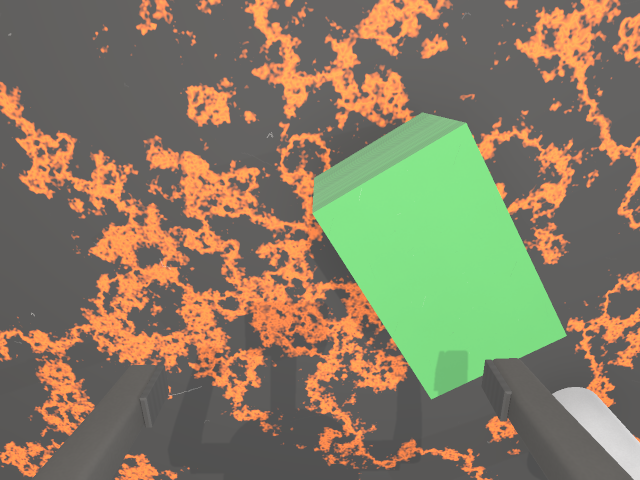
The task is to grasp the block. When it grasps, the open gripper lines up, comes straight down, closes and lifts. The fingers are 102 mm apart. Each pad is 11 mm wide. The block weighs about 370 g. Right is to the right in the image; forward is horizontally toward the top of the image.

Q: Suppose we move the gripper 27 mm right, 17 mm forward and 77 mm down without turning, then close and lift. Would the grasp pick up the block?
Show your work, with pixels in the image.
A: Open fingertips: [274, 244] and [485, 240]
Their height above the table: 26 mm
Way in: a finger hits the block at [525, 262].
Answer: No
